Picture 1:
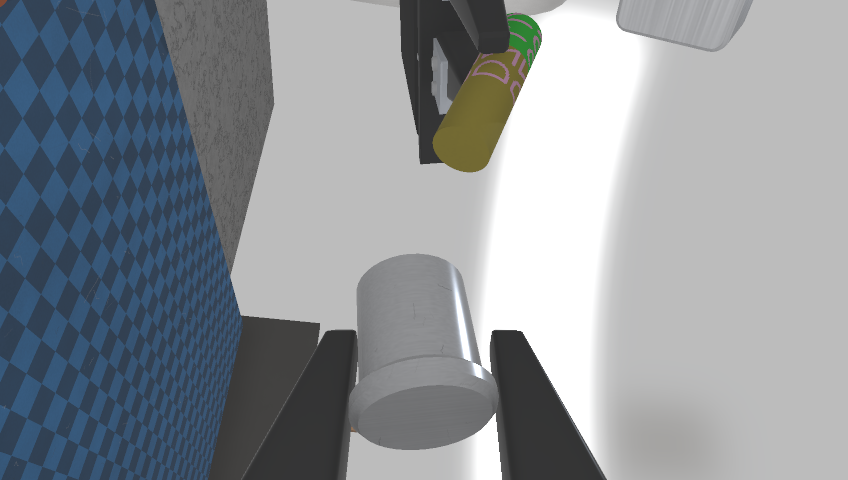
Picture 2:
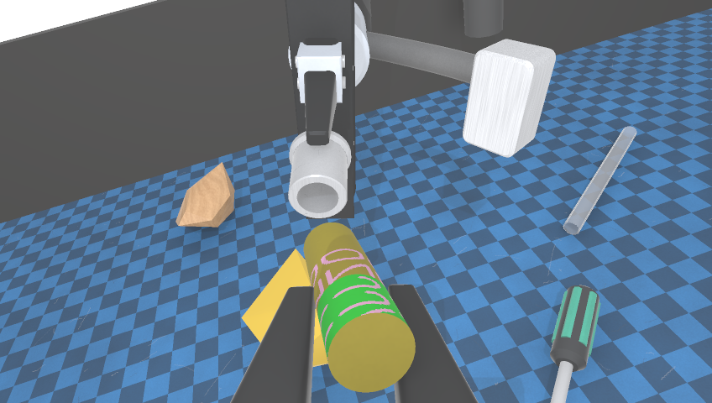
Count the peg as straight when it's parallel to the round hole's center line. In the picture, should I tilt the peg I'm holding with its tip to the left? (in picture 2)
No
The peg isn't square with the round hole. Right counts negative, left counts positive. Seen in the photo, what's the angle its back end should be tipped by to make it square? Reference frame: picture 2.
8°
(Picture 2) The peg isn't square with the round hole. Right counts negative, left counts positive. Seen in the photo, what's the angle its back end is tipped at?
-8°
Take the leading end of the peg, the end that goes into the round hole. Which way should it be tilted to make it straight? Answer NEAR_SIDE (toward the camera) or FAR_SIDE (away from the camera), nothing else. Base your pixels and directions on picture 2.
NEAR_SIDE
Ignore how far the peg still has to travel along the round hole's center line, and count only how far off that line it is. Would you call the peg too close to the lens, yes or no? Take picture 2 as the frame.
Yes
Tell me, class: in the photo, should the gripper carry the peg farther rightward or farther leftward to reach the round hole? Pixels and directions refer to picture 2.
It should carry it farther leftward.
